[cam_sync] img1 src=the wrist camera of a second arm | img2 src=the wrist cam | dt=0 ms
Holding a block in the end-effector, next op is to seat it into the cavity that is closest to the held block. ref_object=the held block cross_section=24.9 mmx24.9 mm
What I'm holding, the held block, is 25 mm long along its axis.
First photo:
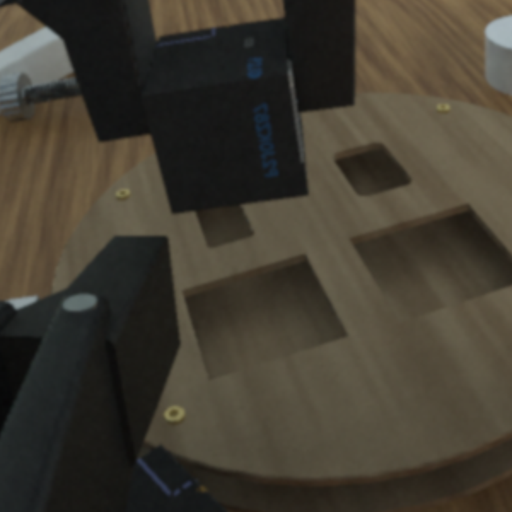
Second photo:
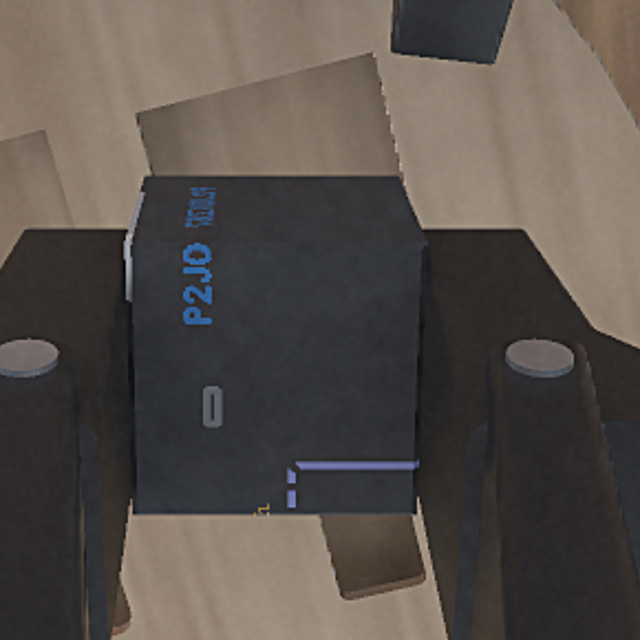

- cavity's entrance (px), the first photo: (260, 312)
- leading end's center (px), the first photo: (241, 169)
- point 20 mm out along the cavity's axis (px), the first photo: (244, 240)
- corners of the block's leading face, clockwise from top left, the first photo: (185, 146), (300, 130), (306, 196), (175, 214)
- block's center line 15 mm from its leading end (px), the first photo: (227, 100)
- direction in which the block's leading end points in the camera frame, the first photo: [0.08, 0.77, 0.64]
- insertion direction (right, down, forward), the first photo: [0.08, 0.77, 0.64]
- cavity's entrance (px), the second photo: (283, 199)
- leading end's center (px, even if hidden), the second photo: (270, 294)
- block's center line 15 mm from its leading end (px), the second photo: (273, 345)
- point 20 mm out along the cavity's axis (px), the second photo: (287, 243)
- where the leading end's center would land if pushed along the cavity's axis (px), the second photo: (266, 205)
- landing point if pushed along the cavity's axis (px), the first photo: (270, 308)
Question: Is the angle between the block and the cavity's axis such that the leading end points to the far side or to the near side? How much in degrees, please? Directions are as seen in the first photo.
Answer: 0.0 degrees
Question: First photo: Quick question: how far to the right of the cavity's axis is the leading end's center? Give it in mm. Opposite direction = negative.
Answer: 2.2
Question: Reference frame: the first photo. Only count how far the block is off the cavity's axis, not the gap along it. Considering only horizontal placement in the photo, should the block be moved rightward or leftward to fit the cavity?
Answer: It should be moved leftward.
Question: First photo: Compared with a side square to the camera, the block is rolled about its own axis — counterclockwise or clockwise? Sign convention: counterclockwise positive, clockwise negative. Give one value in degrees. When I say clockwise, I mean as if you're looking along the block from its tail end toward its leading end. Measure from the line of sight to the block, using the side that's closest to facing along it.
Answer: -7.0
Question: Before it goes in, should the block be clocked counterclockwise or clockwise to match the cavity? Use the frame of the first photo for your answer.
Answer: counterclockwise
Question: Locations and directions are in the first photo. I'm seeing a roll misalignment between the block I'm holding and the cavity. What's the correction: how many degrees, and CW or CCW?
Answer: 14.5° CCW
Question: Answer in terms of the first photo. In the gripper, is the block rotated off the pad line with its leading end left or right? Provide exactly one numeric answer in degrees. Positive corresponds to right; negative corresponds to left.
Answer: 0.0
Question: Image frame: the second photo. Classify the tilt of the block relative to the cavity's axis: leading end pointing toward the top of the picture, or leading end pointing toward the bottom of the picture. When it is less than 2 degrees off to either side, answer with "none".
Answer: none
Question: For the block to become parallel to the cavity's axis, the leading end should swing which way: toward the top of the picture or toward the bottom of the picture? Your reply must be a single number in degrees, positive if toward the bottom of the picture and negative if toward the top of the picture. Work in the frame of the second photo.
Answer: 0.0
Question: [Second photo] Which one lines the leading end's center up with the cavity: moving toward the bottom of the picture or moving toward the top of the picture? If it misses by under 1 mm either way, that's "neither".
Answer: neither
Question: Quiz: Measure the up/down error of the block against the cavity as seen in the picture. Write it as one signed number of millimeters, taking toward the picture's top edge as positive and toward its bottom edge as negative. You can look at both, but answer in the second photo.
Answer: -0.8 mm
